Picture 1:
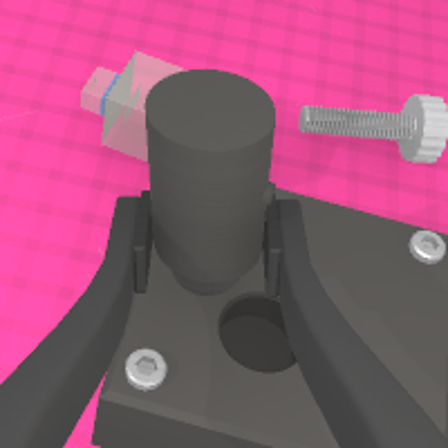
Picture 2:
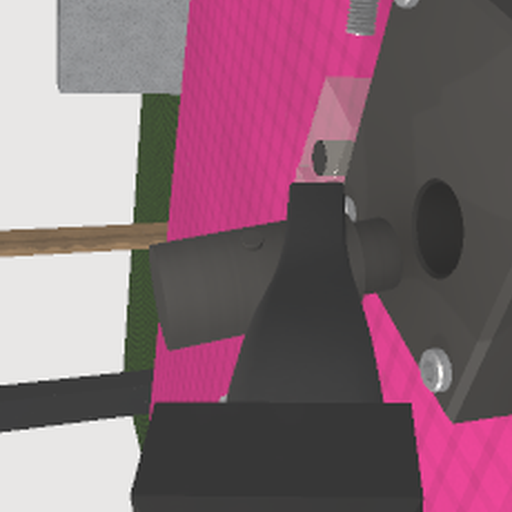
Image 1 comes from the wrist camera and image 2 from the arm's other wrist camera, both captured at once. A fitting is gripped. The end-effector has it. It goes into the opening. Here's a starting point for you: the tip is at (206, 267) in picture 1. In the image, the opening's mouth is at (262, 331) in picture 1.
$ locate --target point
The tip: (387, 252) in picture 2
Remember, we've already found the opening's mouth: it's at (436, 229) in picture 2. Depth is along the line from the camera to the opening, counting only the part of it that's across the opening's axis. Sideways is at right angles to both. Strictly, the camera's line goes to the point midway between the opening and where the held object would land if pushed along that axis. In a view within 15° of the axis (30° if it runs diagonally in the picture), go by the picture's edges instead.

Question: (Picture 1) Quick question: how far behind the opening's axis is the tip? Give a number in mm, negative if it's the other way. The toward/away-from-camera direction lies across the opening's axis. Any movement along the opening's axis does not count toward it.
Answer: 6.6
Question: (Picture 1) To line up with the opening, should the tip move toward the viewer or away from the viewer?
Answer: Toward
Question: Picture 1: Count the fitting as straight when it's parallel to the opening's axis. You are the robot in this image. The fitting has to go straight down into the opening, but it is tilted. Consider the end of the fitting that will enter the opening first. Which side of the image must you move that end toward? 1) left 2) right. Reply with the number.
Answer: 1
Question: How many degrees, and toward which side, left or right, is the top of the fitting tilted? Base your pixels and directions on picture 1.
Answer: 9 degrees, left
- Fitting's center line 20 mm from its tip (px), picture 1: (208, 187)
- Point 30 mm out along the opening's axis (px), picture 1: (315, 218)
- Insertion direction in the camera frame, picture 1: [-0.14, 0.60, 0.79]
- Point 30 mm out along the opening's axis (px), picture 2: (230, 240)
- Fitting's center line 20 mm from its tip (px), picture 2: (263, 277)
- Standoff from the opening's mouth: 1.0 mm
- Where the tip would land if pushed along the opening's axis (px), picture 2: (393, 252)
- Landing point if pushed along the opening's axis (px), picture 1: (205, 270)
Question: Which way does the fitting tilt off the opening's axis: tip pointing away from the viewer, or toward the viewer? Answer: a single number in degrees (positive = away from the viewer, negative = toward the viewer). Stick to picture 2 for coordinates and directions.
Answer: -6
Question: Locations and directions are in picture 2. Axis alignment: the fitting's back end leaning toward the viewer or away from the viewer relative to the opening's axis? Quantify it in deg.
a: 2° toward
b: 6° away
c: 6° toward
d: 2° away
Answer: b
